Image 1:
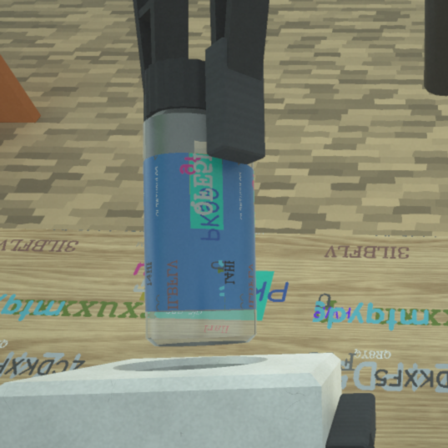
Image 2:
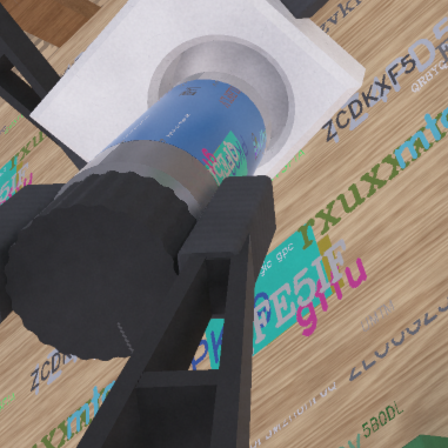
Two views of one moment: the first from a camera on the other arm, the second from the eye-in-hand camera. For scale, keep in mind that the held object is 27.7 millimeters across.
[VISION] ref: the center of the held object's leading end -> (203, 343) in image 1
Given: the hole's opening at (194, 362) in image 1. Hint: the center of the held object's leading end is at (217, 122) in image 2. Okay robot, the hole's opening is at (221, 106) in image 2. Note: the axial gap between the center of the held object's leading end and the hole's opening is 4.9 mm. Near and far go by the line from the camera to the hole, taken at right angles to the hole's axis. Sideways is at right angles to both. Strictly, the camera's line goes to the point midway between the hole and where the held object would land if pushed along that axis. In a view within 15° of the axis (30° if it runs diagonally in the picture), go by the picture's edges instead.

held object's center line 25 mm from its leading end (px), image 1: (201, 250)
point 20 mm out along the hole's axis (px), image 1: (193, 287)
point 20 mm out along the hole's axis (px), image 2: (198, 134)
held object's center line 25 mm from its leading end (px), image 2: (186, 162)
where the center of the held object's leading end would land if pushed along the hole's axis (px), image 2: (222, 116)
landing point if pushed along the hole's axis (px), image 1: (203, 361)
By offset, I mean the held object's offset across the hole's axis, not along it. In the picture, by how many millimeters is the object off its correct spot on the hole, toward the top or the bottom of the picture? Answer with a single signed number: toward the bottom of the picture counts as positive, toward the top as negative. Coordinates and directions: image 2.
+2.6 mm
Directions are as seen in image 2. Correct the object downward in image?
No
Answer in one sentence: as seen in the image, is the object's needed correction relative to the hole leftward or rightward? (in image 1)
Its needed correction is leftward.
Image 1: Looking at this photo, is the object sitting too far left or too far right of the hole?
It's sitting too far right.
